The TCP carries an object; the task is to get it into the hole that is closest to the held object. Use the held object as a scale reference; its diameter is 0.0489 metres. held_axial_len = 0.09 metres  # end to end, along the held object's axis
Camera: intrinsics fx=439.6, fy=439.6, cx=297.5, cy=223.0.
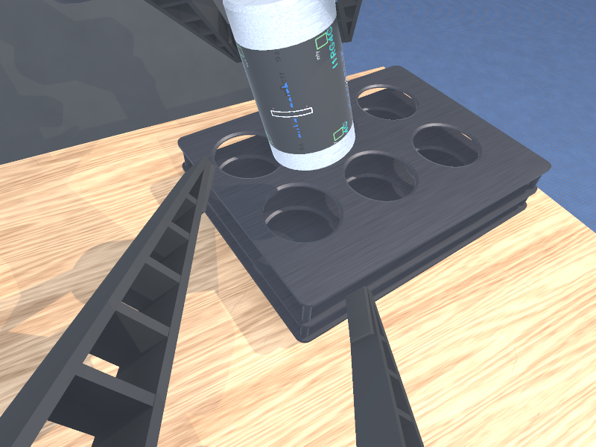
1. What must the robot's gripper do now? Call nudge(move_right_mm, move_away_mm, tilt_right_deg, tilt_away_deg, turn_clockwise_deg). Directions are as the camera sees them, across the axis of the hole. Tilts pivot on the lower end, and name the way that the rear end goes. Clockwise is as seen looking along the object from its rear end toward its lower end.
nudge(-3.9, -8.0, 15, 1, 0)
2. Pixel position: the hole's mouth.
(301, 211)
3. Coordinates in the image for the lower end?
(313, 144)
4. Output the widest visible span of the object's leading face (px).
77
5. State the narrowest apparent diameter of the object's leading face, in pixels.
47
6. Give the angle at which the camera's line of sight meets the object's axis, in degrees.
52
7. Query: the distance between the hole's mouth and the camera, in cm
28.8 cm
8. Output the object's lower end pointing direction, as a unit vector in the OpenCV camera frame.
[0.21, 0.65, 0.73]
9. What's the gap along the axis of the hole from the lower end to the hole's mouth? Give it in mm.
49 mm
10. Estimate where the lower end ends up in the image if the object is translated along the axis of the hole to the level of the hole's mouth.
(308, 203)
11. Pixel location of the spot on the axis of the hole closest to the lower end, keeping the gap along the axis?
(306, 152)
